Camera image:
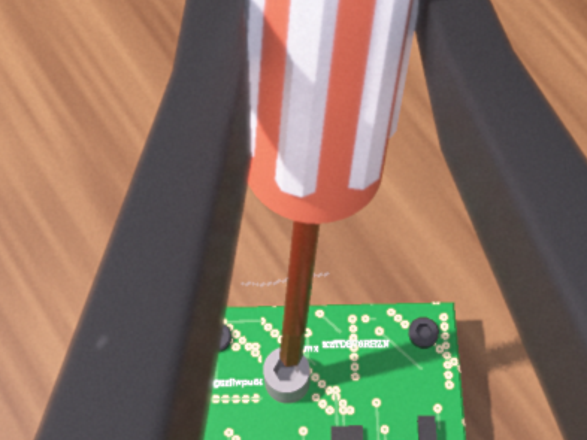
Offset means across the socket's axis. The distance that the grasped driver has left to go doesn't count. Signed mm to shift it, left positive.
0.8 mm
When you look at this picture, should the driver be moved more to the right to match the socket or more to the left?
left
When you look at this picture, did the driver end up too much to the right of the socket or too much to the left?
right
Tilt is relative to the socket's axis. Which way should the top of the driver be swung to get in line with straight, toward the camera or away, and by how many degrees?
Toward the camera, 8°
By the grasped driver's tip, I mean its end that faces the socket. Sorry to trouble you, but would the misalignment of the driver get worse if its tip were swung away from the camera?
No
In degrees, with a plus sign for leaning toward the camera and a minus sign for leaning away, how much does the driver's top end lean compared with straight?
-8°
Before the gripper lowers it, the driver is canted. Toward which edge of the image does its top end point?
Right
